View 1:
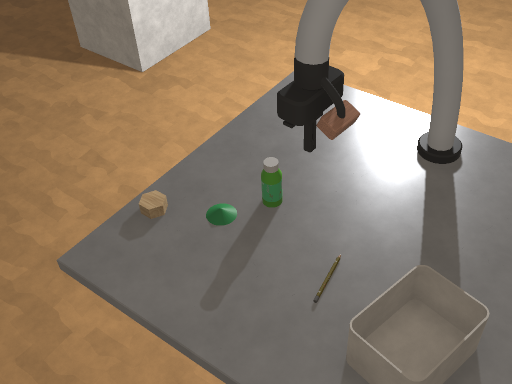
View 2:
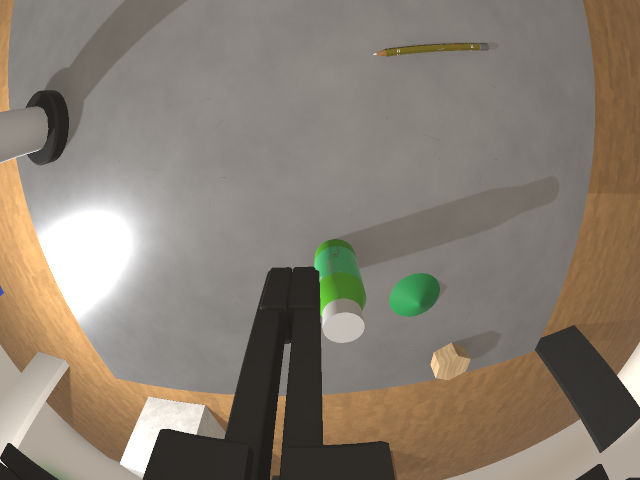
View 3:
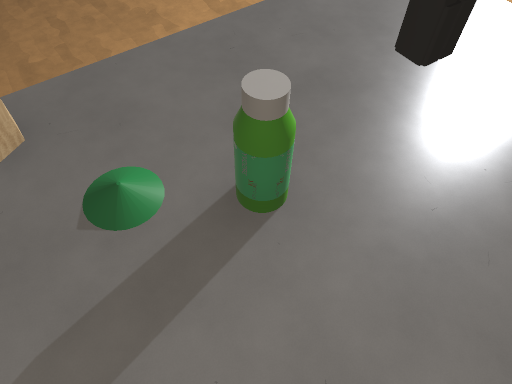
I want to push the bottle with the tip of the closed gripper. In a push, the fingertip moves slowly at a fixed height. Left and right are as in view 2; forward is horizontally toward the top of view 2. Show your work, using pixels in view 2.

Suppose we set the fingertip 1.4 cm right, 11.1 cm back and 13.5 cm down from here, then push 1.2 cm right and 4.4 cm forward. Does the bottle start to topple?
Center of mass: (338, 283)
Path: (323, 301) to (336, 263)
The push is 1.5 cm up, and the edge of the base is 2.0 cm past the center of mass.
Tipping takes table friction over about 1.3, and most tables have less.
Answer: No
